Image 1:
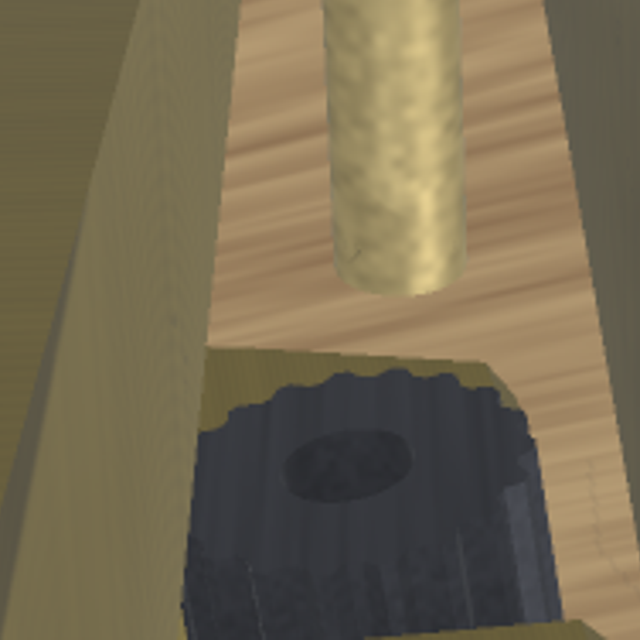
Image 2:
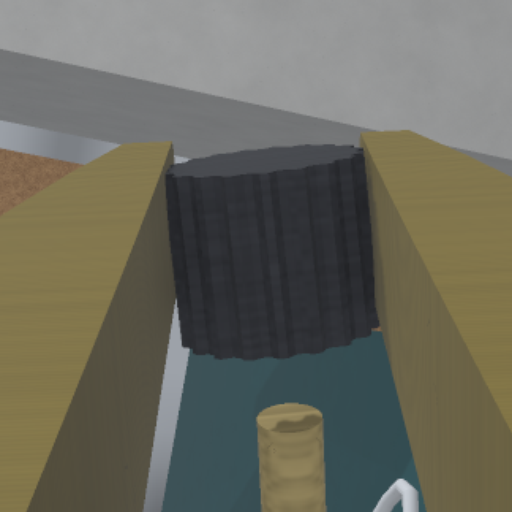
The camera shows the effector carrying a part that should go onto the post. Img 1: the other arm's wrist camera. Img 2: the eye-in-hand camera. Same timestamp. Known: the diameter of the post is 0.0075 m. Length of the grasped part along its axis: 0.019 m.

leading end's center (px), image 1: (347, 464)
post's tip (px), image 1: (400, 262)
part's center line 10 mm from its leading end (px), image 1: (374, 617)
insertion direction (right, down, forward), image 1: [-0.04, -0.96, -0.28]
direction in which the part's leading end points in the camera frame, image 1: [-0.16, -0.96, -0.24]
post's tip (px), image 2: (289, 417)
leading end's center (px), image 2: (280, 330)
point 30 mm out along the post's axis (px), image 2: (278, 162)
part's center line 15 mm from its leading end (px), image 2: (266, 194)
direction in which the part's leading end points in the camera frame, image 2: [0.11, 0.98, 0.14]
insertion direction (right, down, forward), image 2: [0.05, 0.97, 0.25]
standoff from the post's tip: 12.1 mm
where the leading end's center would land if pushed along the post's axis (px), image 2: (285, 432)
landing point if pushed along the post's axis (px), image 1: (339, 274)

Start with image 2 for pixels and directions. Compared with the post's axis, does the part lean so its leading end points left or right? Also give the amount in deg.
right, 3°

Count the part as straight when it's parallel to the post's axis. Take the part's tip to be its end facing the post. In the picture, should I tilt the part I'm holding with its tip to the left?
Yes

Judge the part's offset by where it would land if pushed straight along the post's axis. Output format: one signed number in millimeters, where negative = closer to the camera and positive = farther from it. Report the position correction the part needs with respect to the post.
3.6

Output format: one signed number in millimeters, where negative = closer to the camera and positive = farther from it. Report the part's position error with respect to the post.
-3.6

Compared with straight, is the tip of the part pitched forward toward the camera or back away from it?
The tip is pitched forward toward the camera.

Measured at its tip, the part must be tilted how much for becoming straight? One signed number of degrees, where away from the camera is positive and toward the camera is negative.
+6°
